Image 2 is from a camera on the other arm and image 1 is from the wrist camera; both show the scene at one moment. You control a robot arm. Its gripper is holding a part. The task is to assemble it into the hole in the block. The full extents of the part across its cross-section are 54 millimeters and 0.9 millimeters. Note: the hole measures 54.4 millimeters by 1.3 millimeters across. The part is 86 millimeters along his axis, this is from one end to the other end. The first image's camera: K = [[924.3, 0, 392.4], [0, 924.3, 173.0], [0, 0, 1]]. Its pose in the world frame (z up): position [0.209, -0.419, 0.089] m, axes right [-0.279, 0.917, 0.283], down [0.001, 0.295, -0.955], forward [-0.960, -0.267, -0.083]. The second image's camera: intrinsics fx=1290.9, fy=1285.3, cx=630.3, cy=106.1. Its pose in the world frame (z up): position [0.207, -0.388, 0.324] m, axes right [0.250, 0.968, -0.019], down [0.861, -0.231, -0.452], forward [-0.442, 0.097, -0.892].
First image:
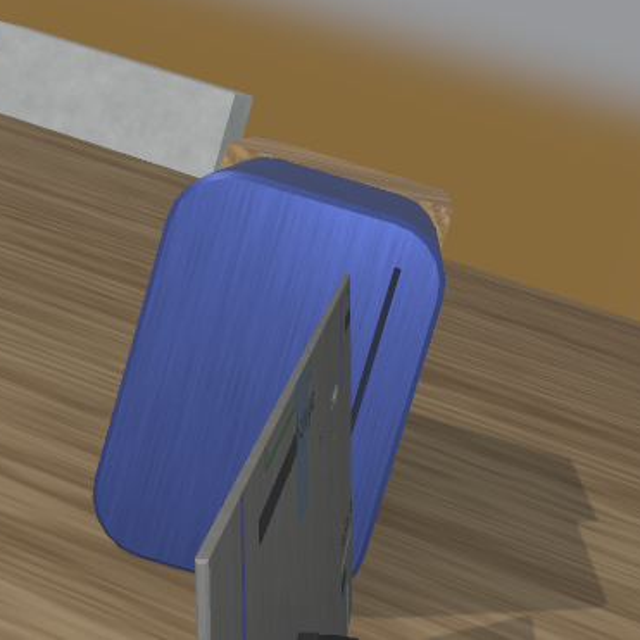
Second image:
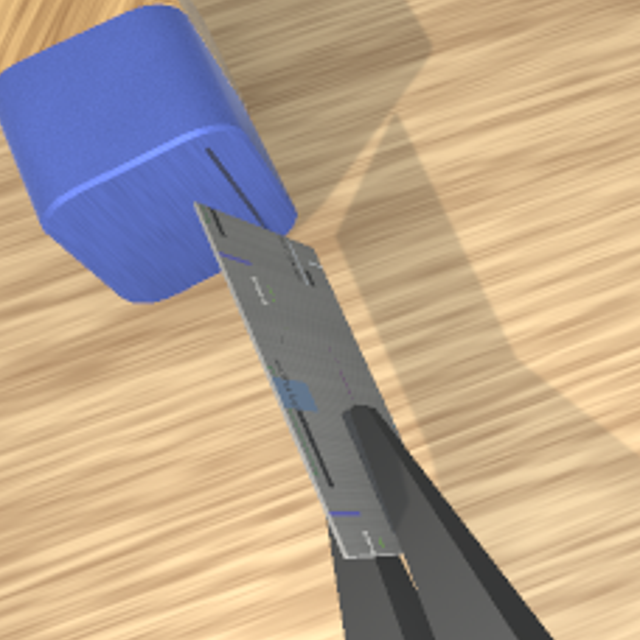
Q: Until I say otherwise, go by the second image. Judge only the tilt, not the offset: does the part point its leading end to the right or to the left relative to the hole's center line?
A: right

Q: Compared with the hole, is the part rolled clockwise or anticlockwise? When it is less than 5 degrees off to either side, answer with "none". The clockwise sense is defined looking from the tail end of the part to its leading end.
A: anticlockwise

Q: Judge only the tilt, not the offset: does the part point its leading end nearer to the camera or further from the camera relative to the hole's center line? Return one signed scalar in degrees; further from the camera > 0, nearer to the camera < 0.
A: -2

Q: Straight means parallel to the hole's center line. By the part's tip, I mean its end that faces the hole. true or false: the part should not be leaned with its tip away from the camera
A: false

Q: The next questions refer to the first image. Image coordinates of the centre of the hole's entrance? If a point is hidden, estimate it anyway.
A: (351, 421)

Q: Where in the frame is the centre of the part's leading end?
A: (348, 443)

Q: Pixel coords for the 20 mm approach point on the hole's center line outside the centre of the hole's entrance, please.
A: (343, 469)

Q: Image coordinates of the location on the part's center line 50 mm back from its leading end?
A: (298, 631)

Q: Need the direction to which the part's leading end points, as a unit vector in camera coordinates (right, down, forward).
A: [0.06, -0.10, 0.99]

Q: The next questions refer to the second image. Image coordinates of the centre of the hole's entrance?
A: (241, 195)

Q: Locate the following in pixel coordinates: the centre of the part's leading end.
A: (257, 226)

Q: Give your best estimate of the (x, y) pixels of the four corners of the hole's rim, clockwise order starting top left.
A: (205, 151), (211, 148), (272, 232), (268, 235)

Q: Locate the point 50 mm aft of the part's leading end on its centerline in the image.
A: (338, 408)

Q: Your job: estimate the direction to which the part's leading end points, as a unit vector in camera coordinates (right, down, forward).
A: [-0.48, -0.79, 0.38]

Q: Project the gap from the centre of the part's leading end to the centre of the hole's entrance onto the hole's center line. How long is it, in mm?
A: 9.8 mm

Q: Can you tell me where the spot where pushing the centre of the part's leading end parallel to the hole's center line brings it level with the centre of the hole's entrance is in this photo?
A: (242, 194)

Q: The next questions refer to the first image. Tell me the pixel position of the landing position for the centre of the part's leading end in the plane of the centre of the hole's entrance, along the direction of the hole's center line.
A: (352, 421)
